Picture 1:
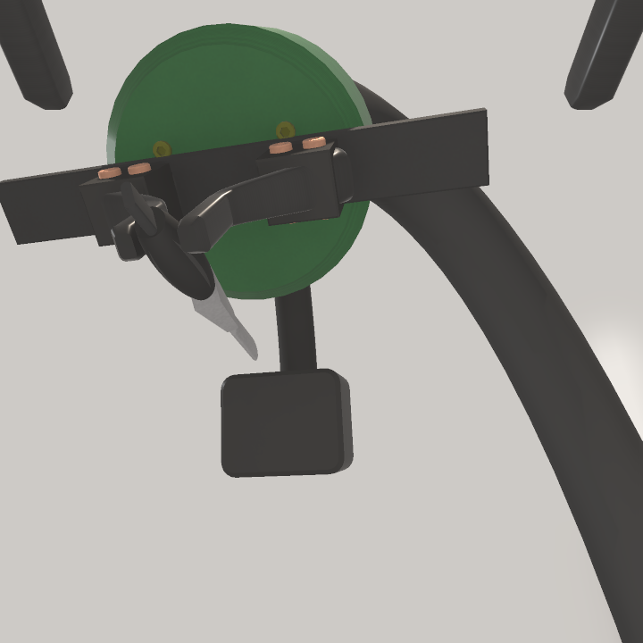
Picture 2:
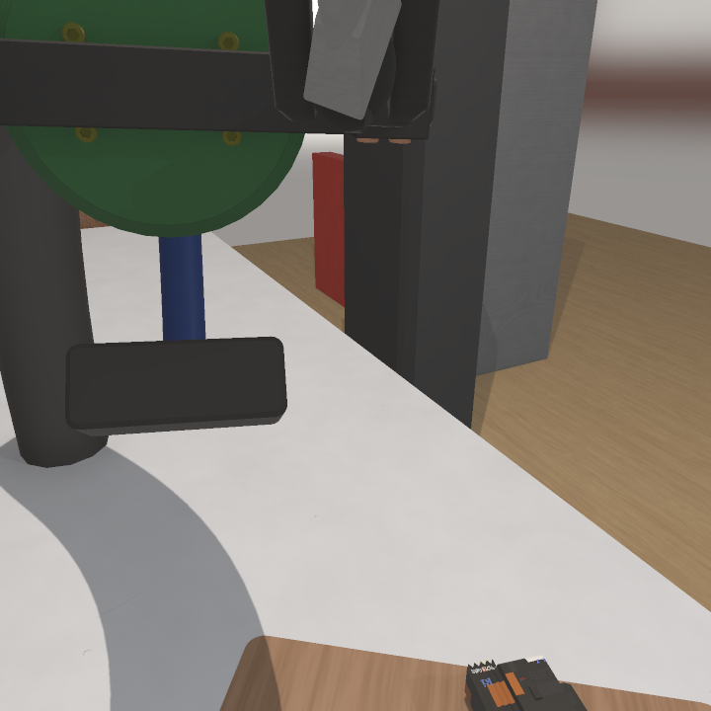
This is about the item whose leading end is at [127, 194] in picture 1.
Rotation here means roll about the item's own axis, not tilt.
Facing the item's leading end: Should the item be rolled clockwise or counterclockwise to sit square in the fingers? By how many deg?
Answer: clockwise, 19°
